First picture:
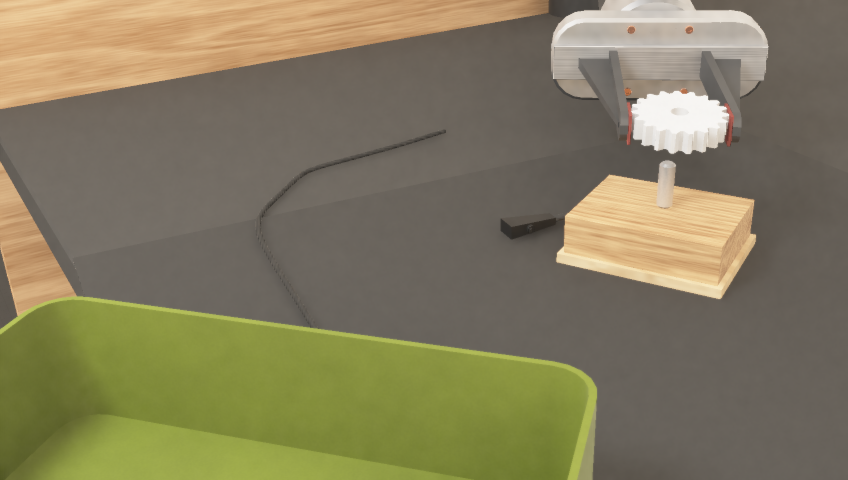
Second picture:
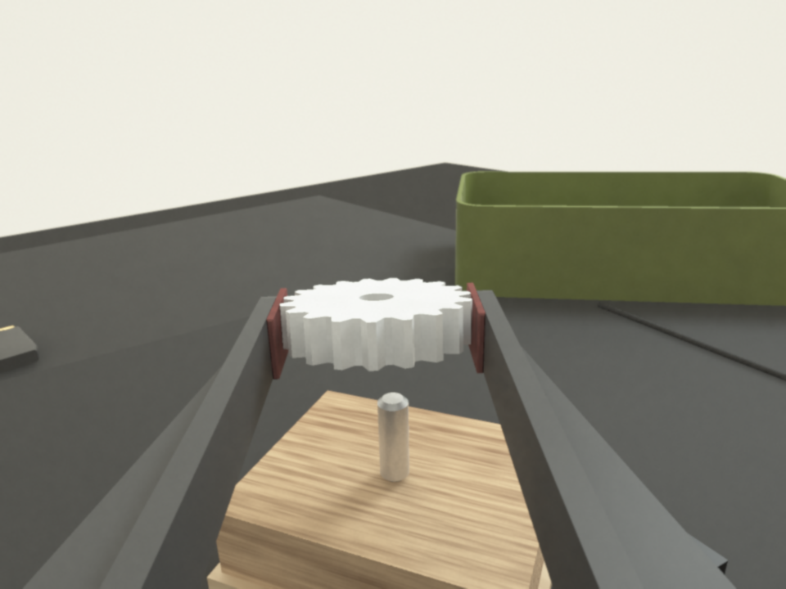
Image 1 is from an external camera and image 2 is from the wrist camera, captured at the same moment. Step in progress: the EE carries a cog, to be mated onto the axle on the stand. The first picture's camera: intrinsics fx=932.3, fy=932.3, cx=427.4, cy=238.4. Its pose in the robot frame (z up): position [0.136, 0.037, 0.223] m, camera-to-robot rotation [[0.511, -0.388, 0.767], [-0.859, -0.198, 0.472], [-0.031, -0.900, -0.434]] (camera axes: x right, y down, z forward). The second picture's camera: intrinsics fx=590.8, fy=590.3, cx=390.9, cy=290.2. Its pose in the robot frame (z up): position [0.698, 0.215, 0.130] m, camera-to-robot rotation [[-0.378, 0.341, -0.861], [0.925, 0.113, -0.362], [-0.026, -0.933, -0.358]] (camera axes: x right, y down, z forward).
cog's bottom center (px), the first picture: (677, 130)
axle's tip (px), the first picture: (667, 162)
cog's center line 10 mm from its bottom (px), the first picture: (679, 112)
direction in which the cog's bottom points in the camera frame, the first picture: [0.05, 0.82, 0.57]
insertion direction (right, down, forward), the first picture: [0.03, 0.90, 0.43]
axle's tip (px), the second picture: (392, 398)
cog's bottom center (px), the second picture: (378, 338)
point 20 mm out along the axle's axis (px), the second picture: (390, 328)
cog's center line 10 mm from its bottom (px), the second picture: (376, 299)
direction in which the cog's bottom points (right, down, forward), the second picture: [0.03, 0.98, 0.21]
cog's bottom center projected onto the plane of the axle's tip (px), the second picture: (380, 397)
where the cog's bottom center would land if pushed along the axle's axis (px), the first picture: (674, 162)
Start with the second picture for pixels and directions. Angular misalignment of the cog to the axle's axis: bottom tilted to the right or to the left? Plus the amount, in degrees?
0 degrees
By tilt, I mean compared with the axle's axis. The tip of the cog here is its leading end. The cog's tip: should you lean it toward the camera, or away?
away
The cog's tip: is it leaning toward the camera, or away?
toward
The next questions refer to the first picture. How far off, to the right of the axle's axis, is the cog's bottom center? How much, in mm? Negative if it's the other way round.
3
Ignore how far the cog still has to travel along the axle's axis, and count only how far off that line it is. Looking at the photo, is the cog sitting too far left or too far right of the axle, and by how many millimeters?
Too far right, 3 mm
